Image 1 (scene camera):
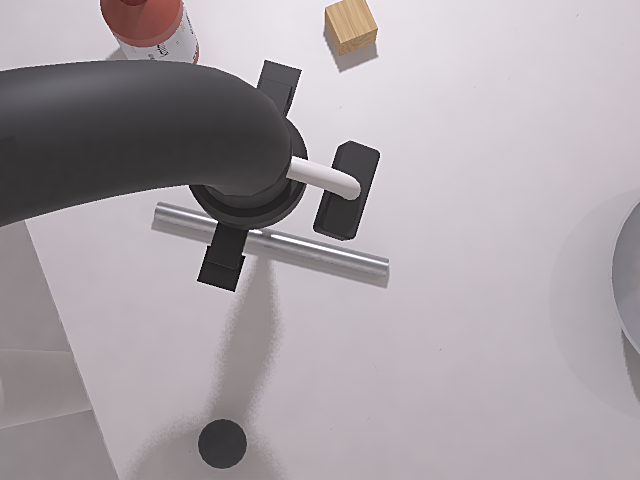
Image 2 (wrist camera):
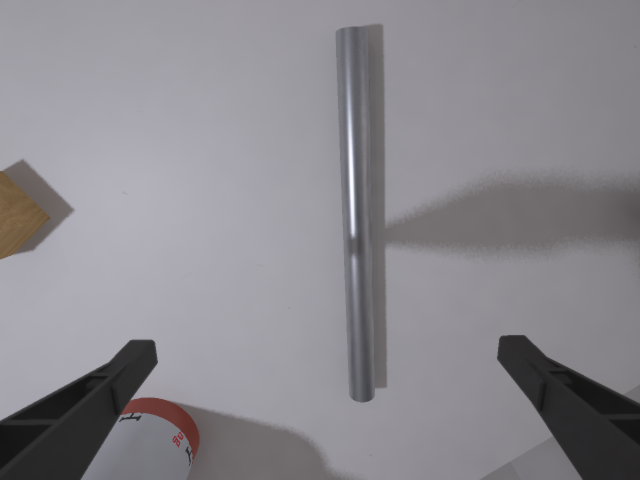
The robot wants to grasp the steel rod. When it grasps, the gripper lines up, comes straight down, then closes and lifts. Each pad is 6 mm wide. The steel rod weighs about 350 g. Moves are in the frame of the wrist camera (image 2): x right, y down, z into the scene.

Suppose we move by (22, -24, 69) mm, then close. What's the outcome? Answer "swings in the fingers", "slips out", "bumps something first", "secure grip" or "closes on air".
closes on air

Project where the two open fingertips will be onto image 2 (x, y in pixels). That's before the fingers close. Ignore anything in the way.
(260, 263) and (477, 260)

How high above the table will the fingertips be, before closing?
36 mm
